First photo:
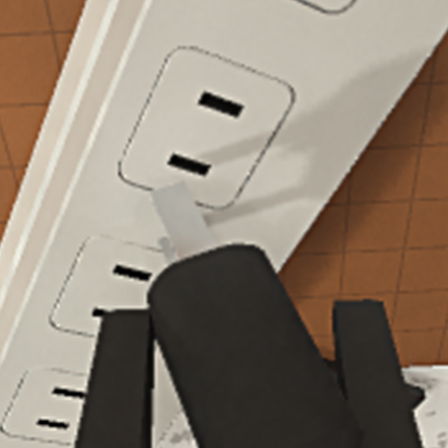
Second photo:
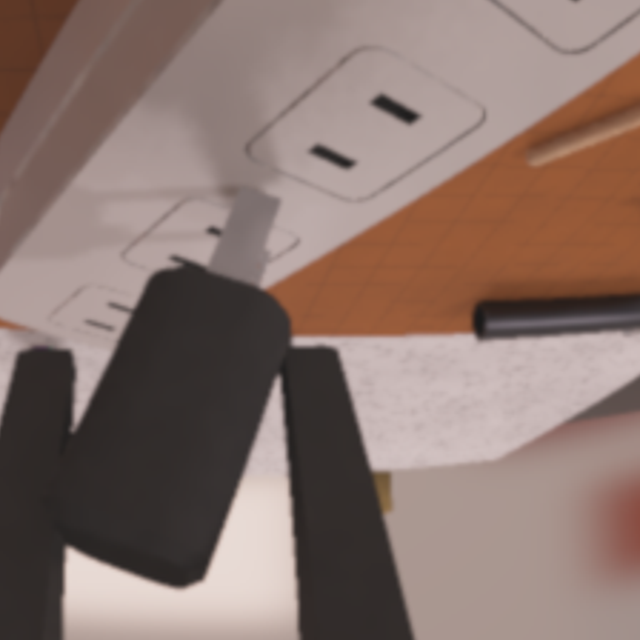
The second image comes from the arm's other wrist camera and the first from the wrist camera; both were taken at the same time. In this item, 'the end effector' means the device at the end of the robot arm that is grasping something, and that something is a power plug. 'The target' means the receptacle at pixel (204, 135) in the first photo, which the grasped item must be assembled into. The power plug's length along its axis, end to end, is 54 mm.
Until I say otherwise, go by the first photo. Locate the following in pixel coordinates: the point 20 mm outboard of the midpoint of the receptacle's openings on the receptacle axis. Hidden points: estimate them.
(217, 212)
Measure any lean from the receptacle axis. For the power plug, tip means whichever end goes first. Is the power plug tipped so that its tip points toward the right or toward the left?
Its tip points toward the left.
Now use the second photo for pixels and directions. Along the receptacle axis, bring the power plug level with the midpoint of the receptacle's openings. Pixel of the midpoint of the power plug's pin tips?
(257, 211)
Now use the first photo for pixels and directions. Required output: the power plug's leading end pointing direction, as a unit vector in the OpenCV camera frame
[-0.37, -0.73, 0.58]
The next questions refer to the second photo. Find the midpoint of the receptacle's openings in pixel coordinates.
(206, 249)
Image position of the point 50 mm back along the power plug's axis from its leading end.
(131, 530)
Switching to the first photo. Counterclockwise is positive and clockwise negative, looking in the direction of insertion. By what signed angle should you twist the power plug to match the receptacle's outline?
-30°
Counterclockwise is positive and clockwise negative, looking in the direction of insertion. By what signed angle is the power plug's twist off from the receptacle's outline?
+30°
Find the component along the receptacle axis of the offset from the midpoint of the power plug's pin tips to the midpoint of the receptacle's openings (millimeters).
2 mm
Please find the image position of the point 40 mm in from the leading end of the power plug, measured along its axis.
(259, 405)
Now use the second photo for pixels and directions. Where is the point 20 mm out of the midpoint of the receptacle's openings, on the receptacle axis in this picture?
(195, 360)
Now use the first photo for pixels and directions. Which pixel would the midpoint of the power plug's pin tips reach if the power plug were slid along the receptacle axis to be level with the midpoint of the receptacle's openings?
(169, 205)
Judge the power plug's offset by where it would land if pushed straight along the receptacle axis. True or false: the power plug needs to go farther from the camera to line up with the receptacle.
False
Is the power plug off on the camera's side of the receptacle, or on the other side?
the other side
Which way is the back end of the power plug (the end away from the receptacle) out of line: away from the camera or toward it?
Away from the camera
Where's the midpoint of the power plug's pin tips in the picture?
(170, 212)
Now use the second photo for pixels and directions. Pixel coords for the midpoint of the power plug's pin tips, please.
(256, 221)
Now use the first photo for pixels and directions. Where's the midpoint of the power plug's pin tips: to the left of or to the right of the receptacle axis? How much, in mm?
Left, 8 mm
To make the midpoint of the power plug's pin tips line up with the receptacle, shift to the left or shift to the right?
Right
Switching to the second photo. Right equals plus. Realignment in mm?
-8 mm
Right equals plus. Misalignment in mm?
8 mm
